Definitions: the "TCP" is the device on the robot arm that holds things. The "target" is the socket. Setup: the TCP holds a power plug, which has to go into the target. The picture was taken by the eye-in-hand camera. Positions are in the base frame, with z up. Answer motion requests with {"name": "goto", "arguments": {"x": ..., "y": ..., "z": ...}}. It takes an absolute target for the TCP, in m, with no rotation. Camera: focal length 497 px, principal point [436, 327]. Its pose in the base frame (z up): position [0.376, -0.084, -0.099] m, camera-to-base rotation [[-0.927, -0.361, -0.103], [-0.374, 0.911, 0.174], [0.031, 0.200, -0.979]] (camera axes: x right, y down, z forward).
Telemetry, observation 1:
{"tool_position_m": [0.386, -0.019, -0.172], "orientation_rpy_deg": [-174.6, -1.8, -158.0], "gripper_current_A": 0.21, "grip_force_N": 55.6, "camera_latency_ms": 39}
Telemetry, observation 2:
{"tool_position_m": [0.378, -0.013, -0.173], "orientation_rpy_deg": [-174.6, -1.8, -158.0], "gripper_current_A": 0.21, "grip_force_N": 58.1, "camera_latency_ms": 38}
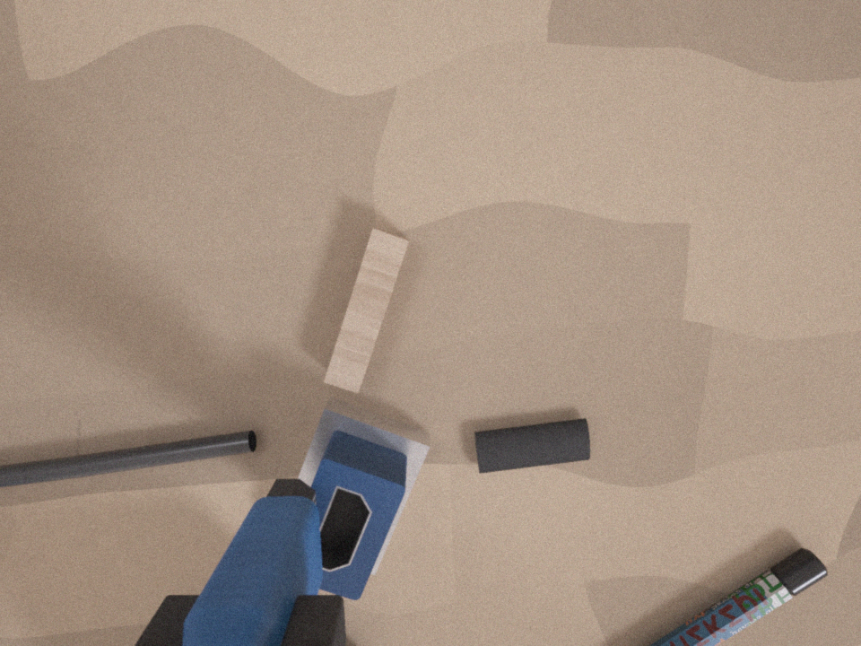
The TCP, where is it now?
[0.378, -0.013, -0.173]
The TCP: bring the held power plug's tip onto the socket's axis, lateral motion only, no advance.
{"name": "goto", "arguments": {"x": 0.368, "y": -0.012, "z": -0.173}}
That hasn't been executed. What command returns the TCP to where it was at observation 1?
{"name": "goto", "arguments": {"x": 0.386, "y": -0.019, "z": -0.172}}
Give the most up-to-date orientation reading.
[-174.6, -1.8, -158.0]
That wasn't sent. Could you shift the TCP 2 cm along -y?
{"name": "goto", "arguments": {"x": 0.378, "y": -0.033, "z": -0.173}}
